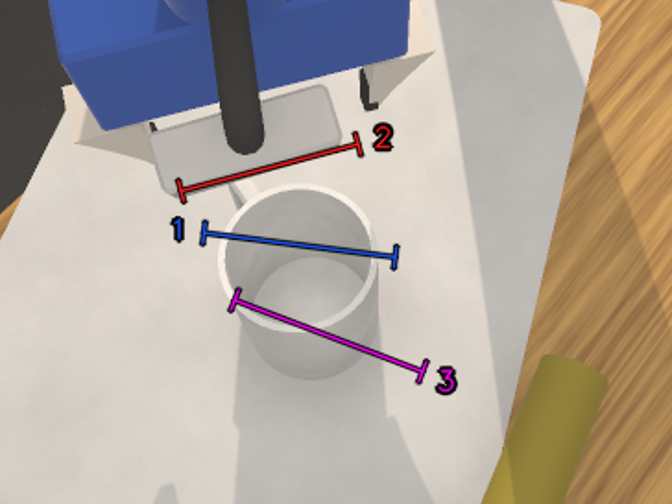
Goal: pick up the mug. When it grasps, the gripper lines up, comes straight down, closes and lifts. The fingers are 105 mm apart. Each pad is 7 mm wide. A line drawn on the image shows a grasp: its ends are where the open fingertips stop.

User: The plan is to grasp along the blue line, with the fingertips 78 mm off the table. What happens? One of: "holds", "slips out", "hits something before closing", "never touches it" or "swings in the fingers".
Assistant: holds
